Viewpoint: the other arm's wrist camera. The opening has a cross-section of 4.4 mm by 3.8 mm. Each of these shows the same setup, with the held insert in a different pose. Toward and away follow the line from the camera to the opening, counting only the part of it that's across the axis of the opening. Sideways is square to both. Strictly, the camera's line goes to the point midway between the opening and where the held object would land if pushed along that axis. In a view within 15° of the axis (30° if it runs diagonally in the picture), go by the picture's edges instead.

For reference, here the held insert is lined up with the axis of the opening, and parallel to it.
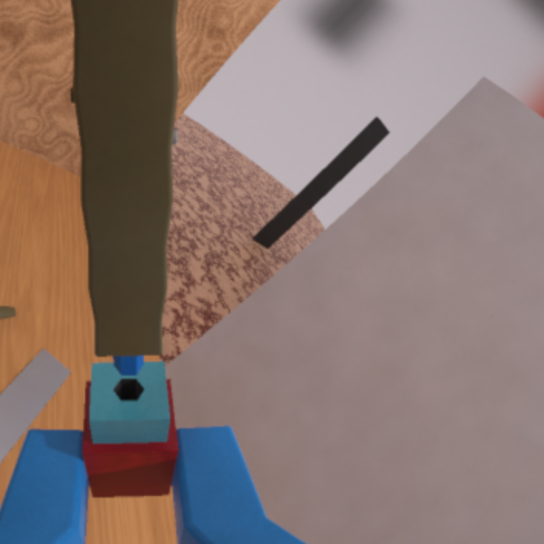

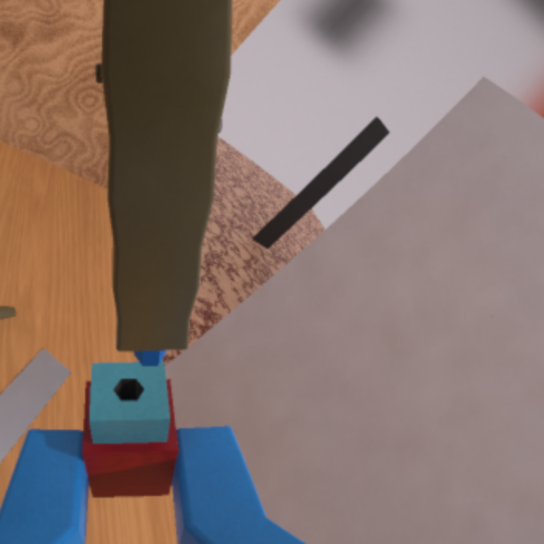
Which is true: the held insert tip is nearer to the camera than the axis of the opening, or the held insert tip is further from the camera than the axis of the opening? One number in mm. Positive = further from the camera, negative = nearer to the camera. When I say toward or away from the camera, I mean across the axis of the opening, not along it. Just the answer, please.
-0.7

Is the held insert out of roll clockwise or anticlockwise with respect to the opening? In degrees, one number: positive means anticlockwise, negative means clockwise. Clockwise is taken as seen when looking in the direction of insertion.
0
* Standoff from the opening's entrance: 8.2 mm

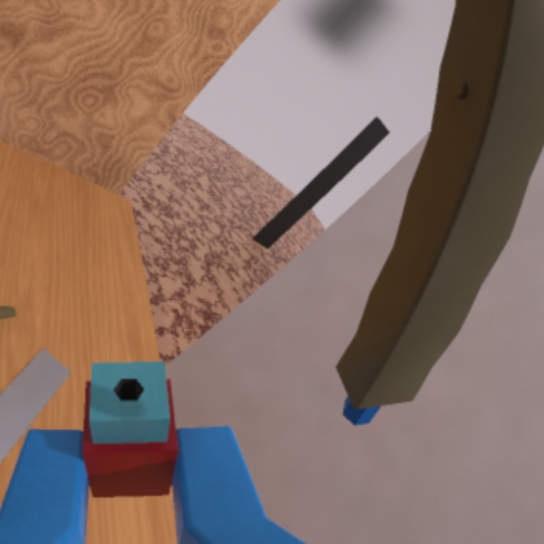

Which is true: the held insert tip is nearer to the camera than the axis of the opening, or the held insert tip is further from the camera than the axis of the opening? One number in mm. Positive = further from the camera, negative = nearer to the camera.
-1.4

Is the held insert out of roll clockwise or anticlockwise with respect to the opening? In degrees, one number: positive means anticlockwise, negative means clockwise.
0
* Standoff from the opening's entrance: 11.0 mm

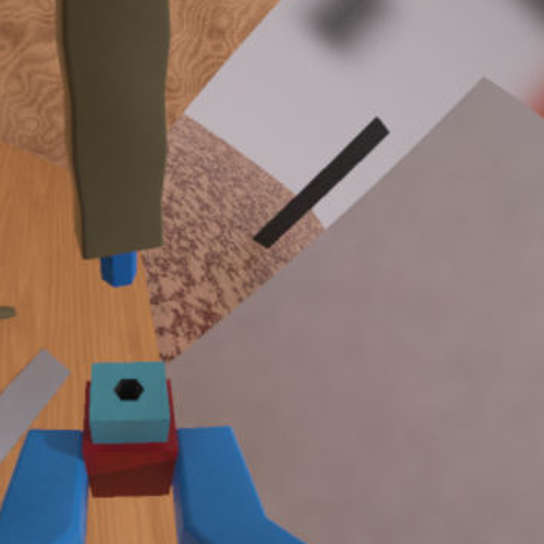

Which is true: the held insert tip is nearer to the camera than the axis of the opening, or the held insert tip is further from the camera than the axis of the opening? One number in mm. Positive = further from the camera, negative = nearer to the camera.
0.7

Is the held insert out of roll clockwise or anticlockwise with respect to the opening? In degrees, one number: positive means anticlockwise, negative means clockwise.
13
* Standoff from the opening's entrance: 19.2 mm

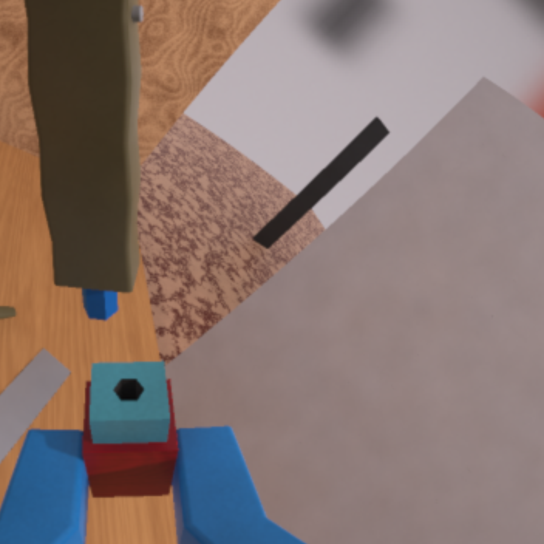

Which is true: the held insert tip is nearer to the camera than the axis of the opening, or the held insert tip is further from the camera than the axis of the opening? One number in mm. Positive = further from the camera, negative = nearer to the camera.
-0.5

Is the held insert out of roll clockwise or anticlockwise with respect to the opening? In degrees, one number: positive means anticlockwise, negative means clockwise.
-11
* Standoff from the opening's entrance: 15.7 mm

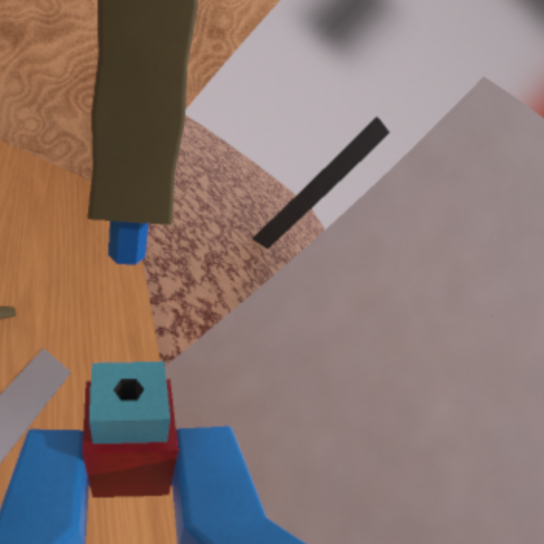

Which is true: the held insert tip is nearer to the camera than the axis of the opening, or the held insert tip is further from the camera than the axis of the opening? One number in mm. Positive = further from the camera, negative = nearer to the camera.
1.1

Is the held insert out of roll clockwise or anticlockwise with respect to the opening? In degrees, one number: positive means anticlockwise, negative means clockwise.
-2
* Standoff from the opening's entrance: 21.4 mm
